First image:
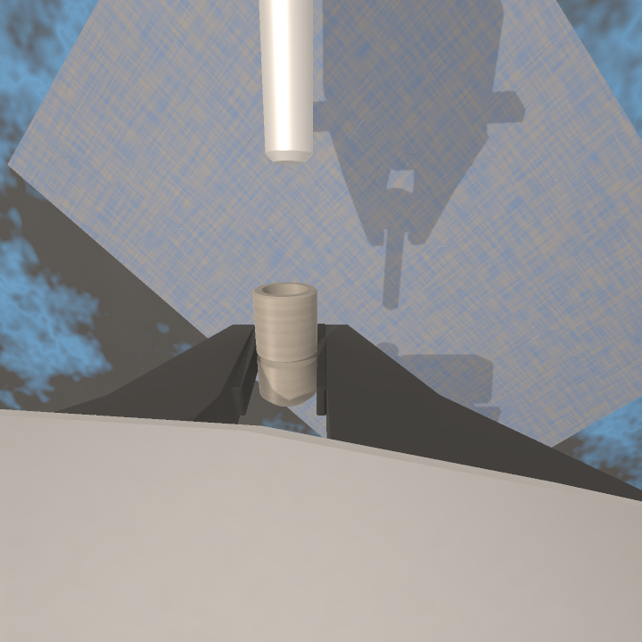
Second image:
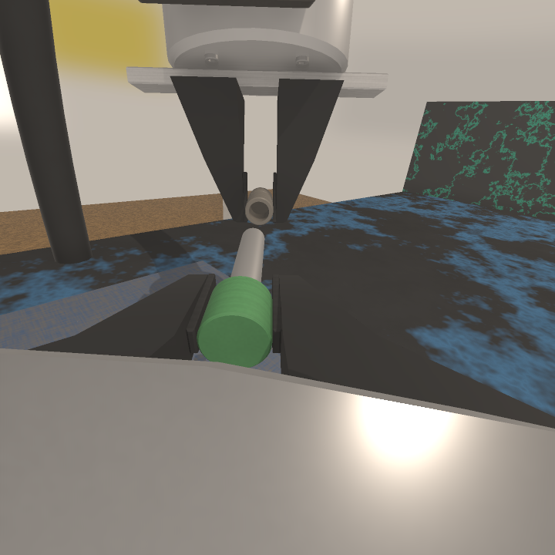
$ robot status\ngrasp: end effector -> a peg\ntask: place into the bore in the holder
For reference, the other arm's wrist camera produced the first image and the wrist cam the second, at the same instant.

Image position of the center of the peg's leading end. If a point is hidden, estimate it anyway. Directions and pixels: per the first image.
[289, 162]
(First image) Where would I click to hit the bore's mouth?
[285, 289]
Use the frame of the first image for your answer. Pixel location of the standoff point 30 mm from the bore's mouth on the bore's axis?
[278, 121]
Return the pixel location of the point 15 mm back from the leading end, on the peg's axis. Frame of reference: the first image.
[287, 69]
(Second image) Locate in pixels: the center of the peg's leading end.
[253, 237]
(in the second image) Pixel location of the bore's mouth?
[259, 211]
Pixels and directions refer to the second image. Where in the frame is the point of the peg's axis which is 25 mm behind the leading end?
[248, 265]
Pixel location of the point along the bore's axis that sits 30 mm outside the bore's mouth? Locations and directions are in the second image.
[255, 233]
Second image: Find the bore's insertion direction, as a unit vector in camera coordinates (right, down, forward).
[-0.02, -0.48, 0.88]
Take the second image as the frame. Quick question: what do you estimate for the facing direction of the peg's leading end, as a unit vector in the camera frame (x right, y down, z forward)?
[-0.01, -0.48, 0.87]
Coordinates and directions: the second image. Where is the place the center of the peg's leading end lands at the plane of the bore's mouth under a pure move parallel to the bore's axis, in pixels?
[256, 219]
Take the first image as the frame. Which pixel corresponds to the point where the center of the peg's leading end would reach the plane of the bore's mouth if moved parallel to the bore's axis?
[293, 284]
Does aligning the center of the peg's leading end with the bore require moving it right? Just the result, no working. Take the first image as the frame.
No
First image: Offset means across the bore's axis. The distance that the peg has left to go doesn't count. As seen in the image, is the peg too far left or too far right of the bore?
Too far right
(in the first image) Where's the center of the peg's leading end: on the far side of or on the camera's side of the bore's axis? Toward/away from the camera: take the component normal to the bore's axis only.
Far side
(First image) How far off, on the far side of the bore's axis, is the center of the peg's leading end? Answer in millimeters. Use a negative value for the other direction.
+3.6
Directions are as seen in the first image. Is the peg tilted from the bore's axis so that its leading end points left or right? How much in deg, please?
1 deg left
